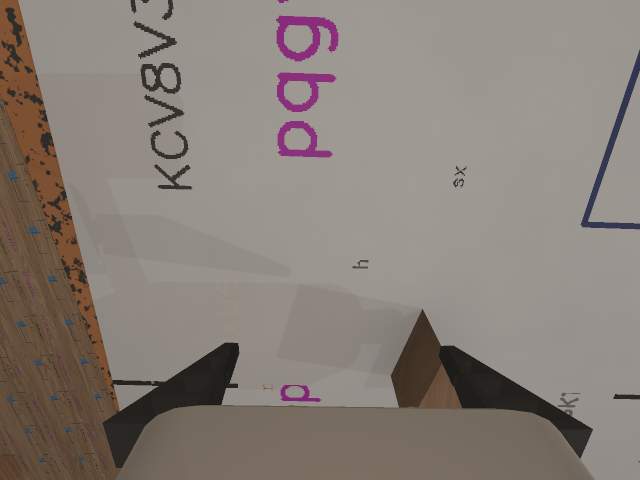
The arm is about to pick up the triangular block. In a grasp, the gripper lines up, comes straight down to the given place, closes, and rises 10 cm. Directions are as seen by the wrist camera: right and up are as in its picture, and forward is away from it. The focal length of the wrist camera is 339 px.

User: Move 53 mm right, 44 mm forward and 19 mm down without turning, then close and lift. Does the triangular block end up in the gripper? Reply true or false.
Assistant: true
